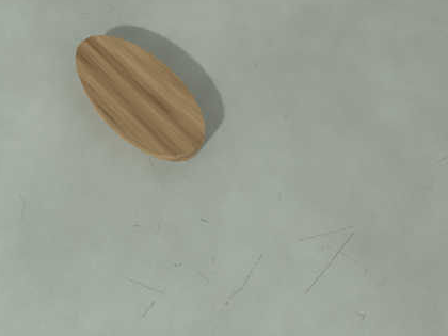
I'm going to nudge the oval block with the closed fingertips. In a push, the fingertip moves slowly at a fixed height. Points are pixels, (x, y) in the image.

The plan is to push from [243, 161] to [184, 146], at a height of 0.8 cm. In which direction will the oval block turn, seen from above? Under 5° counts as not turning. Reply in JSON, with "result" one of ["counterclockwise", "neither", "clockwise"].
{"result": "clockwise"}
